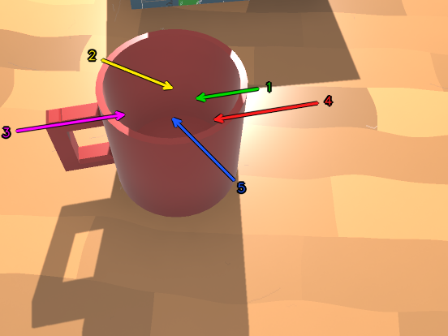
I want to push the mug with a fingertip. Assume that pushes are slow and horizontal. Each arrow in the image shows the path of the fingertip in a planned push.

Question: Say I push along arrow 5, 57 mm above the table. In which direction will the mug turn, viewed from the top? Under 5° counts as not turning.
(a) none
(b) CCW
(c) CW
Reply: a
